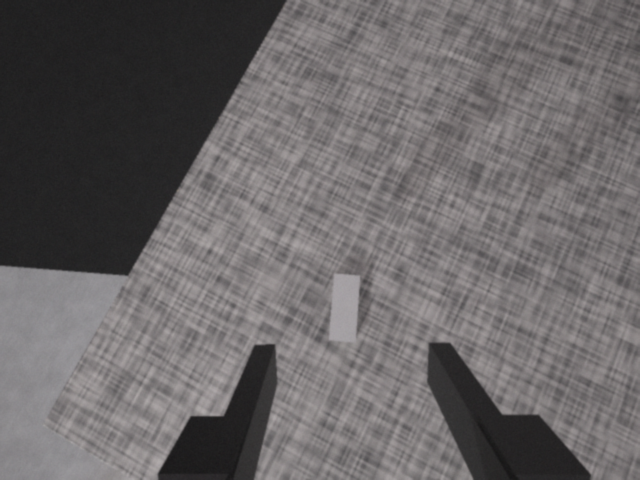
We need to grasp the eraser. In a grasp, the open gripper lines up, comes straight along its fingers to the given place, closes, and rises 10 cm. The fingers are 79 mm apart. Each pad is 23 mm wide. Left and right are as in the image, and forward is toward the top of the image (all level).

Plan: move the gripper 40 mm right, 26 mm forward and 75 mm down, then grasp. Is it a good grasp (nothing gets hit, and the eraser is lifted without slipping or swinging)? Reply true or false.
false

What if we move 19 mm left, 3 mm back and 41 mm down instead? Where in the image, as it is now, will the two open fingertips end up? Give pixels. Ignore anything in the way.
[258, 354] and [379, 353]

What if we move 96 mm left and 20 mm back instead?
[96, 401] and [243, 400]
